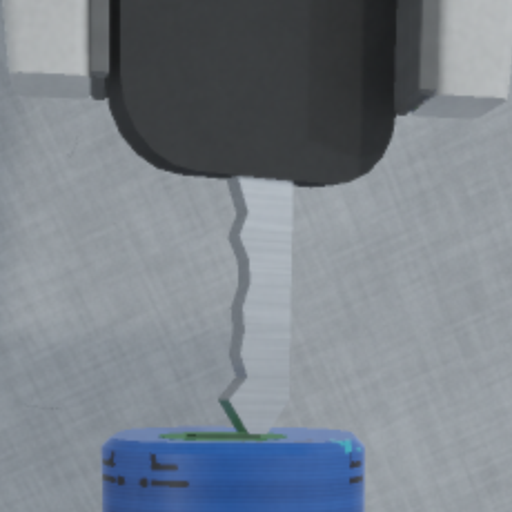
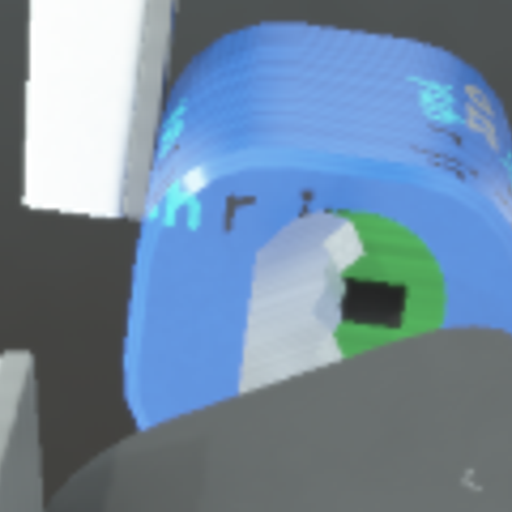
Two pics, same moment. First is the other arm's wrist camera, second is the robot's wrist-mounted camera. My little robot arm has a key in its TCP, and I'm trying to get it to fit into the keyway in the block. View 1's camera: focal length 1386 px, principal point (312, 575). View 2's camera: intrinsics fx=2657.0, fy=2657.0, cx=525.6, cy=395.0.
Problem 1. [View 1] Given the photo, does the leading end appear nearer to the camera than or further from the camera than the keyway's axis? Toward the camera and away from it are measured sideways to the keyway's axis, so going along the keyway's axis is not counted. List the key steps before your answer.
View 1: leading end at (252, 433), keyway at (222, 436)
View 2: leading end at (313, 231), keyway at (349, 299)
Let g be the gap along the axis, d the offset away from view 1's camera, and s the offset to the right in view 1
s ≈ 2.7 mm
In view 1 it looks 0.3 mm out along the axis: 1.0 g + 0.07 d = 0.3
In view 2 it looks -4.1 mm out along the axis: 0.42 g + 0.9 d - 0.08 s = -4.1
Solving: g = 0.6 mm, d = -4.6 mm
So: nearer

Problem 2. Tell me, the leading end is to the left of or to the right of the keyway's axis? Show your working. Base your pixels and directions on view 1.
Leading end at (252, 433), keyway at (222, 436)
Gap along the axis ≈ 0.7 mm
Pushed straight in, it lands at (252, 440)
Its miss has a component of 29.2 px to the right
Scale that way ≈ 10.81 px/mm
Offset = 29.2 / 10.81 = 2.7 mm
So: right

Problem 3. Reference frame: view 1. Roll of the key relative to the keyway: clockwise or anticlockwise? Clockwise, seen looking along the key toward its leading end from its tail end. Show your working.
Across its leading end, its midline runs from (243, 433) to (261, 432)
Matched to the keyway, that would run from (241, 432) to (262, 433)
So it's rolled about 30° anticlockwise
So: anticlockwise
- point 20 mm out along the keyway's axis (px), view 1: (222, 218)
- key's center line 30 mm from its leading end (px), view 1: (257, 89)
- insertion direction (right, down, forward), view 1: [-0.01, 0.99, 0.17]
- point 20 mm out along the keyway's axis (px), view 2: (347, 451)
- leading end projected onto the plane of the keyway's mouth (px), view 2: (313, 227)

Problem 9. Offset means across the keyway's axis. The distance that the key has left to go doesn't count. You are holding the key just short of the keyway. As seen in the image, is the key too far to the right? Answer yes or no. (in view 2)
No
